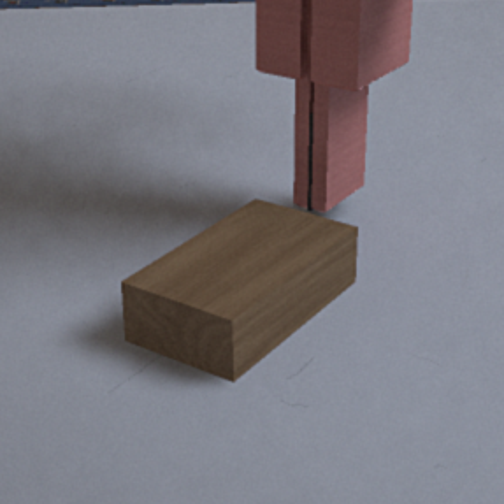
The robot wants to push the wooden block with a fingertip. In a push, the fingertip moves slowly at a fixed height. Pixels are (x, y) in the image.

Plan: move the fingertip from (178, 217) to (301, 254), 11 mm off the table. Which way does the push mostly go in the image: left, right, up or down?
right

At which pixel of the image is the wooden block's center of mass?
(245, 281)

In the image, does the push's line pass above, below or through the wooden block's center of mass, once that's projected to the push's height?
Above it

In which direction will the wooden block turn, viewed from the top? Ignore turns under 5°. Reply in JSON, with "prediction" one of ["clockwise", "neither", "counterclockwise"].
{"prediction": "clockwise"}
